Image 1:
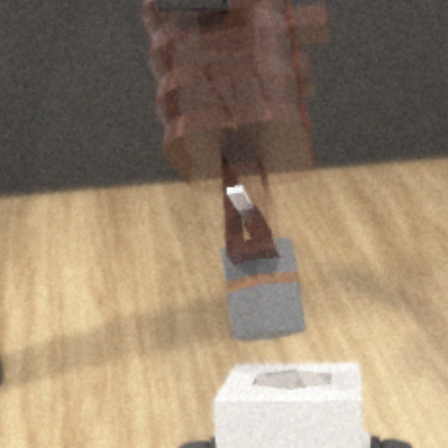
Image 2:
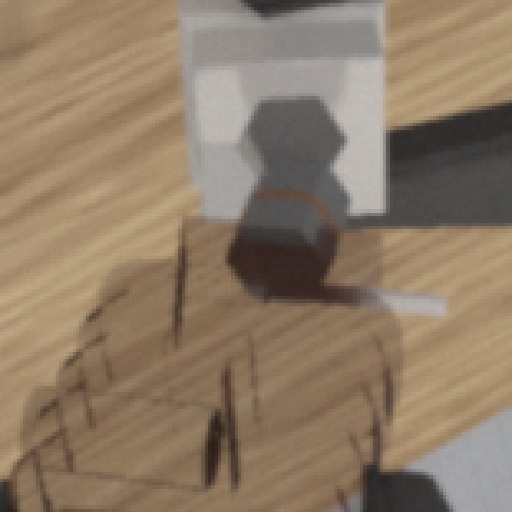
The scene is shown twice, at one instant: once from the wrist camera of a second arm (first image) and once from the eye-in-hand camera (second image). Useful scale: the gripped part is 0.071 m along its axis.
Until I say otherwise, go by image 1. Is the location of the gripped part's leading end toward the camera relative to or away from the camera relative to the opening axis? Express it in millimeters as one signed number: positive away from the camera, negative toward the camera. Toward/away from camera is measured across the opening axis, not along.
-0.5
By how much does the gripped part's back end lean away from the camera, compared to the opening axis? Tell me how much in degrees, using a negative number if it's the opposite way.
17
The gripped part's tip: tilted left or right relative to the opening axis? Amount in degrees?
Right, 7°
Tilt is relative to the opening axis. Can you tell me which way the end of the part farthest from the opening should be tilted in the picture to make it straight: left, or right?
Right
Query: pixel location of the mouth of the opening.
(292, 379)
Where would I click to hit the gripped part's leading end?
(271, 335)
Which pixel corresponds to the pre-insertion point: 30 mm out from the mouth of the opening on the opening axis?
(287, 174)
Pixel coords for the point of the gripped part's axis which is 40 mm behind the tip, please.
(231, 73)
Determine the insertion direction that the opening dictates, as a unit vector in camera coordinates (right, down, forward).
[0.01, 0.97, 0.22]
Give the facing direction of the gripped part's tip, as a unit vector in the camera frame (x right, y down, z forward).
[0.15, 0.99, -0.06]
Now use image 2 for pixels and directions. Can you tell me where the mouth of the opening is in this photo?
(291, 143)
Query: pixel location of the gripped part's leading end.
(302, 192)
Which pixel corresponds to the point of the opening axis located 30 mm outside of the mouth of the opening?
(310, 275)
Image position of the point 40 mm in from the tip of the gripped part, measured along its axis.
(215, 442)
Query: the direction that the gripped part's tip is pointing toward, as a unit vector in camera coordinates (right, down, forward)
[0.23, -0.63, 0.74]
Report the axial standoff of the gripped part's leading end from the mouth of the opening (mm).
6.8 mm
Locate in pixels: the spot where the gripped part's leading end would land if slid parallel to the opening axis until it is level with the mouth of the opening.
(298, 165)
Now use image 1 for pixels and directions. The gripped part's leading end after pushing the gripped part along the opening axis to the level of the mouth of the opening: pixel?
(272, 380)
